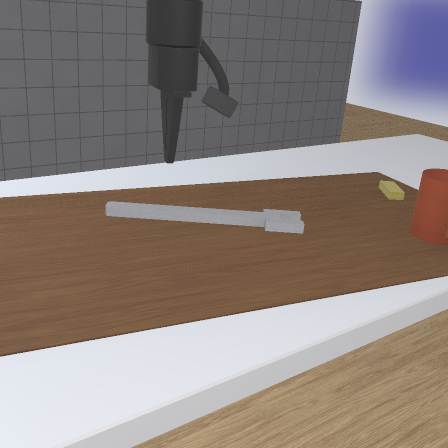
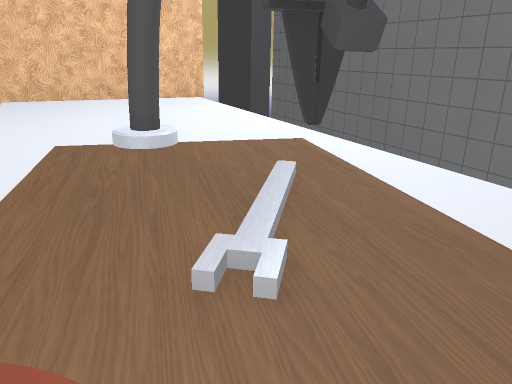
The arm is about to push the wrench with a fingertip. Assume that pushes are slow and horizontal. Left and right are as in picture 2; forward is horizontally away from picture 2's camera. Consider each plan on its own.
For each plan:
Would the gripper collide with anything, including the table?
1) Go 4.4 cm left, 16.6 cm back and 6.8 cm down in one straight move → Yes.
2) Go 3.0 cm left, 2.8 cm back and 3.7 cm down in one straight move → No.
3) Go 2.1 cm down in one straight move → No.
